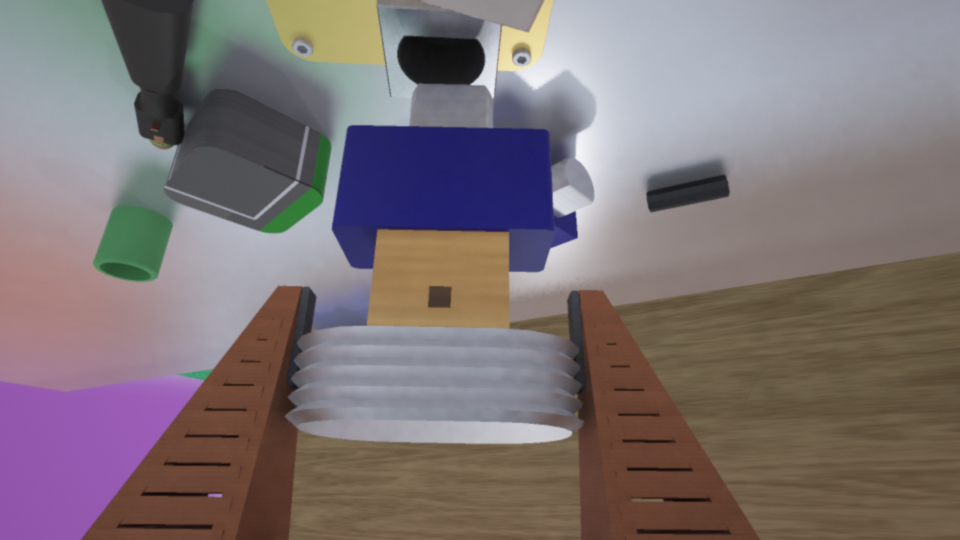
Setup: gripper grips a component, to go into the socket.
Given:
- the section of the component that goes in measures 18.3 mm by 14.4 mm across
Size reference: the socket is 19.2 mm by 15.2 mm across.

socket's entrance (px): x=441, y=59
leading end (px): x=452, y=100
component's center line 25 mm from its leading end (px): x=448, y=195
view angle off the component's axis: 47.5°
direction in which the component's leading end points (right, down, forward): [0.02, -0.91, 0.41]
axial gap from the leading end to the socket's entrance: 10 mm
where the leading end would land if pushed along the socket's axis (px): x=454, y=68
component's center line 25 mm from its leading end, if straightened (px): x=448, y=195

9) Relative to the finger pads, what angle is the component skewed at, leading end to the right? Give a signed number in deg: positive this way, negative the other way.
0.4

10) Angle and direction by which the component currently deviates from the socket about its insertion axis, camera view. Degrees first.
2.2° counterclockwise

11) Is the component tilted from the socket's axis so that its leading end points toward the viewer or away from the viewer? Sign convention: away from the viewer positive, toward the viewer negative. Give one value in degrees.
-0.2

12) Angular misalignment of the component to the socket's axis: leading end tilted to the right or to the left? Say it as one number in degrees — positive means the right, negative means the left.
0.3

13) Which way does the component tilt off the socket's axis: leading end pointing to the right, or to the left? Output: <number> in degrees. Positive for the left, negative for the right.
-0.3

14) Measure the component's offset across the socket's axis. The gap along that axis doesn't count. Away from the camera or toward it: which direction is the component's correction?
Toward the camera.

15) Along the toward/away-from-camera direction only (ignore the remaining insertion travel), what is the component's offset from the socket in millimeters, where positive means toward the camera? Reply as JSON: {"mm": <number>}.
{"mm": -2}

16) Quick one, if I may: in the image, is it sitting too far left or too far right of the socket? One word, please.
right

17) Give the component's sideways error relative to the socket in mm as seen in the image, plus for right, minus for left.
+3 mm
